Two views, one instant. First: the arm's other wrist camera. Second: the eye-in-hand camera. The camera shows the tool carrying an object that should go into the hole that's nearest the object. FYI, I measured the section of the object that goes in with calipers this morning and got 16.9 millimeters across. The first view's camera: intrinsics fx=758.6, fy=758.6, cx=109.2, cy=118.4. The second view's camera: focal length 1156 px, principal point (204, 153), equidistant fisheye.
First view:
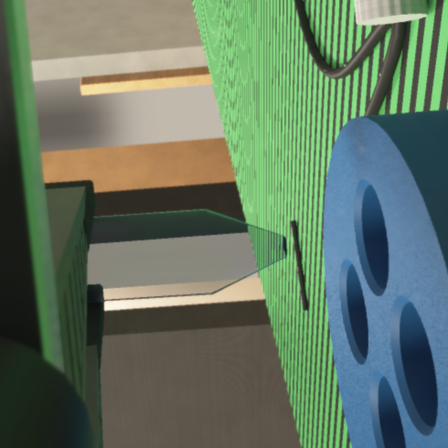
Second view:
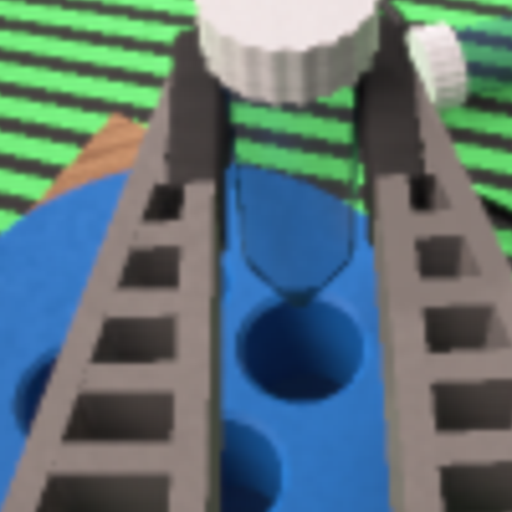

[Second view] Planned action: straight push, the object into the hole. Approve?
Yes. It's lined up and straight, so slide it straight in.
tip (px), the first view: (285, 246)
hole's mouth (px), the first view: (370, 236)
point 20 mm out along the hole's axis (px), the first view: (269, 244)
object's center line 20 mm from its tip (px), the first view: (184, 253)
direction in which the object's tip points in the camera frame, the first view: [1.00, -0.07, -0.05]
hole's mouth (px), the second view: (303, 345)
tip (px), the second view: (299, 296)
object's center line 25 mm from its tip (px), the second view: (296, 200)
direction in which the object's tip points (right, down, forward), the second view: [0.08, 0.64, 0.77]
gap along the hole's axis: 17.1 mm
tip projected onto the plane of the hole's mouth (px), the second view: (302, 351)
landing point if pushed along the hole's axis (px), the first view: (372, 240)
